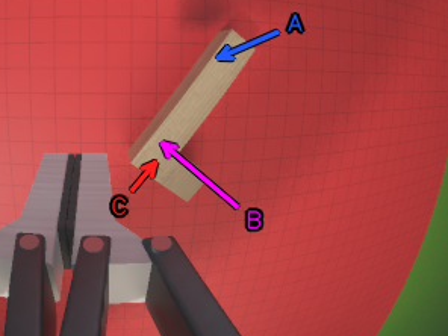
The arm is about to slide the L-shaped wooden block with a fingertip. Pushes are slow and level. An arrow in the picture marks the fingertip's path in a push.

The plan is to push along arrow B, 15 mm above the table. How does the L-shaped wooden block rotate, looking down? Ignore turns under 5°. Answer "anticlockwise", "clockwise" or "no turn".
clockwise
